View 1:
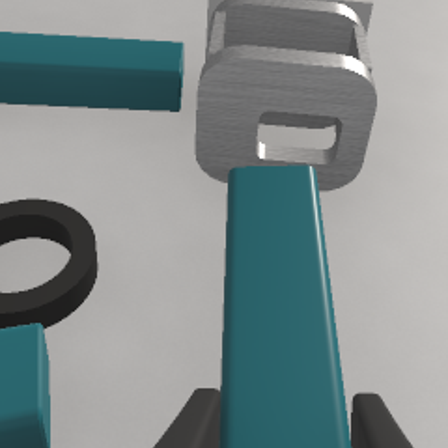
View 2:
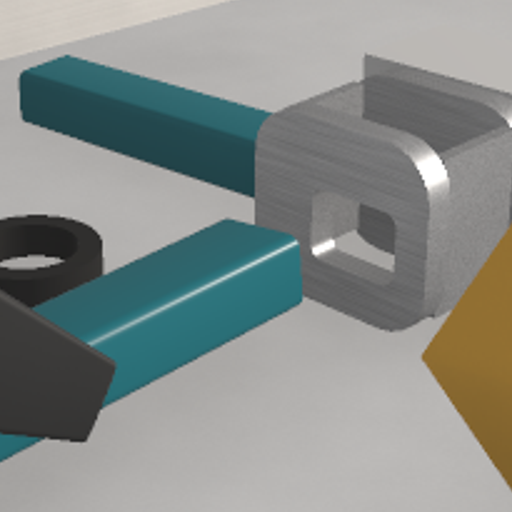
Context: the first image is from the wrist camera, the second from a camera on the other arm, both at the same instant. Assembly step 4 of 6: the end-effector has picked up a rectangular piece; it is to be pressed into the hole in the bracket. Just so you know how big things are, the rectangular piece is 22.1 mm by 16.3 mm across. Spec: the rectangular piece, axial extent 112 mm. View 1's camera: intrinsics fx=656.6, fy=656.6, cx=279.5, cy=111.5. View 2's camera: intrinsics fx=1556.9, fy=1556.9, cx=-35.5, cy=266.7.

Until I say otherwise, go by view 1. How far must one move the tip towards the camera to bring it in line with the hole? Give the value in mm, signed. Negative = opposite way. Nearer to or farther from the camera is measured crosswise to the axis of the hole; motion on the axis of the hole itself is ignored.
0.2
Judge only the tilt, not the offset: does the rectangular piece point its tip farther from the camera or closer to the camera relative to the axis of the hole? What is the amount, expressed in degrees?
closer, 0.3 deg
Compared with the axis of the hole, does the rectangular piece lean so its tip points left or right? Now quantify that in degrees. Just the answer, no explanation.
left, 2.5 deg
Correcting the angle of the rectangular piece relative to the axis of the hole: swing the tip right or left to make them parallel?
right
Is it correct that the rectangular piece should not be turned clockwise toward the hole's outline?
No
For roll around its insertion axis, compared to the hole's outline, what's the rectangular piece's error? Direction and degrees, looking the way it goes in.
Counterclockwise 5.8°
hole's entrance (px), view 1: (298, 138)
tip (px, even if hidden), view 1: (272, 188)
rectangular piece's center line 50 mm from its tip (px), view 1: (280, 366)
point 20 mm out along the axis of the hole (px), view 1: (299, 187)
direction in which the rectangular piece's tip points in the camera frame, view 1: [-0.04, -0.60, 0.80]
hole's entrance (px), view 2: (352, 237)
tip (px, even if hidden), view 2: (262, 260)
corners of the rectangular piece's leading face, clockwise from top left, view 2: (223, 218), (298, 237), (303, 303), (228, 282)
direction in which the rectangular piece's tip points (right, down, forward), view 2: [0.77, -0.33, 0.54]
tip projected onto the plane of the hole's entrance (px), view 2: (327, 231)
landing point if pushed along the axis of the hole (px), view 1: (273, 139)
